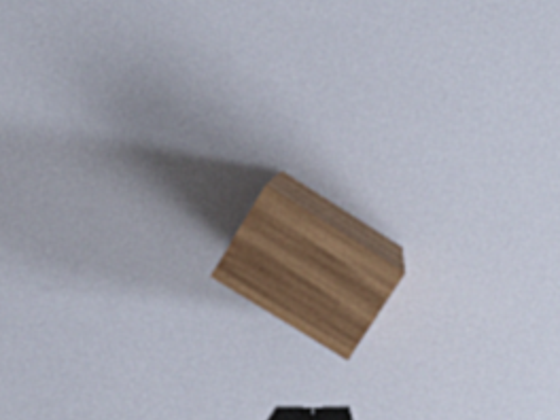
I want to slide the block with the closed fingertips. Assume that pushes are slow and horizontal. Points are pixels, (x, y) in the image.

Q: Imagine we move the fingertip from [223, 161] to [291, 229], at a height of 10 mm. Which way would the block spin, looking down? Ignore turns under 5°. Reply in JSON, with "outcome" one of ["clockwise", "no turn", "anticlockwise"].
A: {"outcome": "no turn"}
